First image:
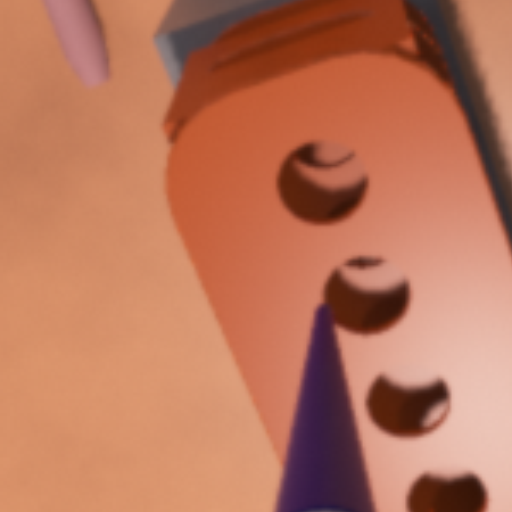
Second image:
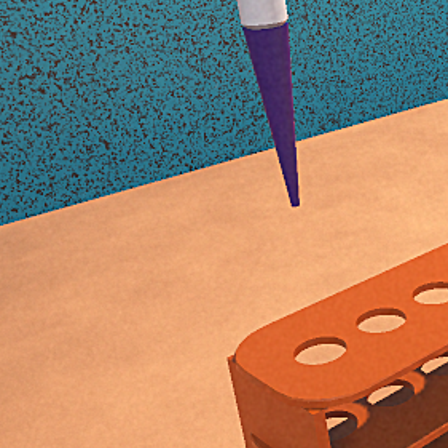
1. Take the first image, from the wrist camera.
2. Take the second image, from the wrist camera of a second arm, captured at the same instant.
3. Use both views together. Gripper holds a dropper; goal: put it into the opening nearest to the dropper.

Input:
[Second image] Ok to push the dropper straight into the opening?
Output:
Yes. It's lined up and straight, so guide it straight in.
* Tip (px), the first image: (323, 310)
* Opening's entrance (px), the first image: (322, 183)
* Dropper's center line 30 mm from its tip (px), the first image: (324, 474)
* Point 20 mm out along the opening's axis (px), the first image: (322, 243)
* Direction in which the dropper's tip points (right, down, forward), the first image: [-0.01, -0.31, 0.95]
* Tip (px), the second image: (295, 205)
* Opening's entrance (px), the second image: (320, 350)
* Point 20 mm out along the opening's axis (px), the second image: (308, 277)
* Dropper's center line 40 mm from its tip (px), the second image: (265, 28)
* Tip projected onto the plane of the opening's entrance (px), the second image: (319, 350)
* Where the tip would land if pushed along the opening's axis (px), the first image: (322, 182)
